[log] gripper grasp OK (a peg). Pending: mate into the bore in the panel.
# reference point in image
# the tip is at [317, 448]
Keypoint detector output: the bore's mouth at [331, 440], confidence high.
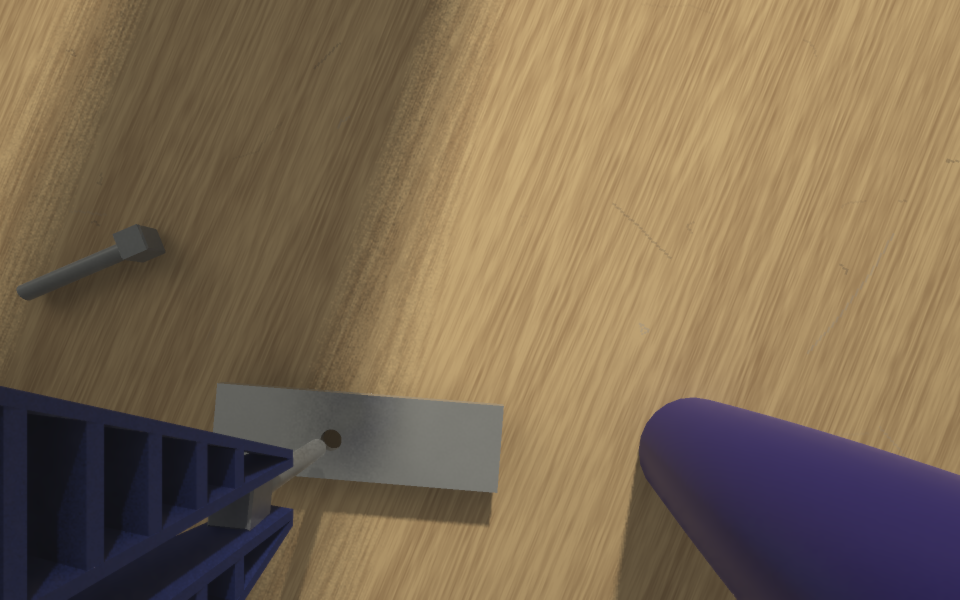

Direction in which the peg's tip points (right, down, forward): [0.04, 0.06, 1.00]
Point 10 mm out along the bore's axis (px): [319, 449]
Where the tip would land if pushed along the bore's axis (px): [325, 441]

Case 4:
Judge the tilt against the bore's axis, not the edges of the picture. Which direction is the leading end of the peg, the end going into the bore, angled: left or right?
right

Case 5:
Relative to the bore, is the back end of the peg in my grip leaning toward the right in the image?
No
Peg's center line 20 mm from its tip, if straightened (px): [287, 472]
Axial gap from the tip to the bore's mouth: 7 mm

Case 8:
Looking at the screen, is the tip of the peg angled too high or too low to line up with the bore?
Too low

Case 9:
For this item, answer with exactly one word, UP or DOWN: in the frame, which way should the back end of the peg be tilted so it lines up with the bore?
DOWN
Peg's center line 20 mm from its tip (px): [285, 469]
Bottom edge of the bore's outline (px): [330, 450]
